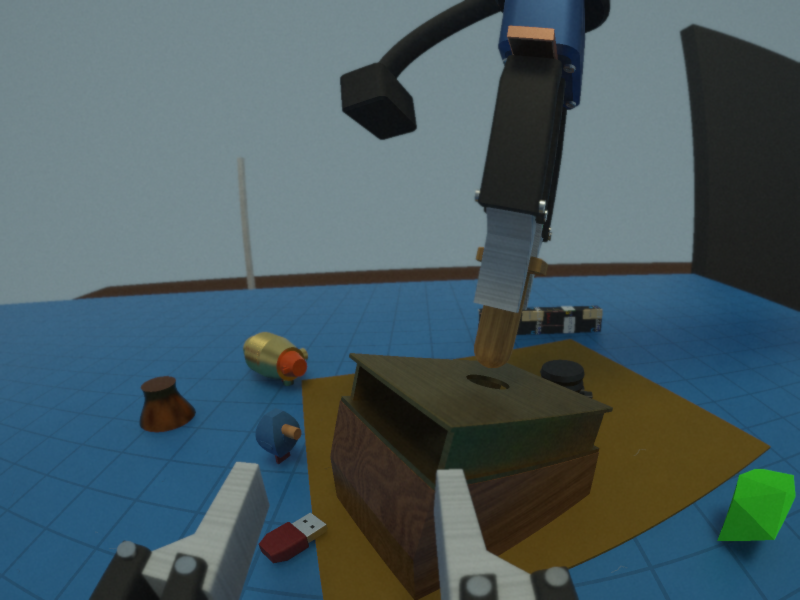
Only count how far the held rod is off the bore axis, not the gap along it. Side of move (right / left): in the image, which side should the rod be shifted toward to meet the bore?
Right
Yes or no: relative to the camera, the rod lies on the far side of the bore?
No
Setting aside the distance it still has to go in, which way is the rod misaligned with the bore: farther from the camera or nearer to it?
Nearer
